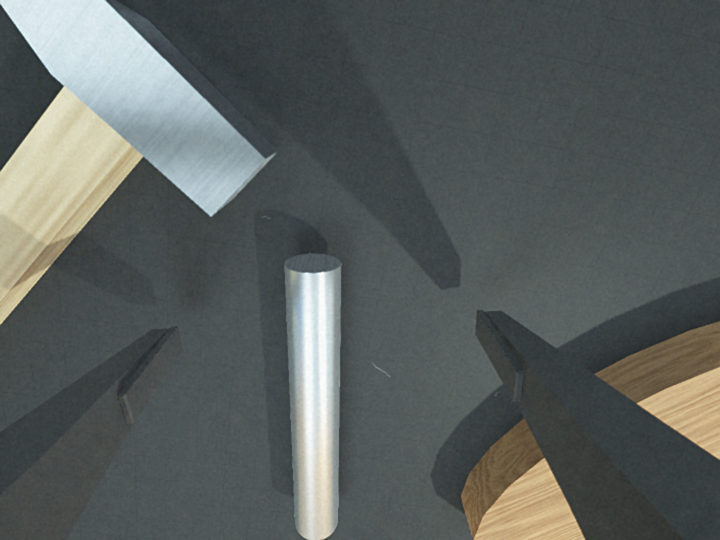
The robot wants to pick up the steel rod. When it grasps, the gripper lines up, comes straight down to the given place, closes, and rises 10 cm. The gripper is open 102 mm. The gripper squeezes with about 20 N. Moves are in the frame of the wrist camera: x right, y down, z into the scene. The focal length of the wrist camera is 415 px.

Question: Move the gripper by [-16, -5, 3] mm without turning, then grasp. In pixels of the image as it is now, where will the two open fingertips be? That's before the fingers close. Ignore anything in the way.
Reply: [139, 323] and [428, 307]

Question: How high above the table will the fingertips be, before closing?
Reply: 9 mm

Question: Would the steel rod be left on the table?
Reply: No
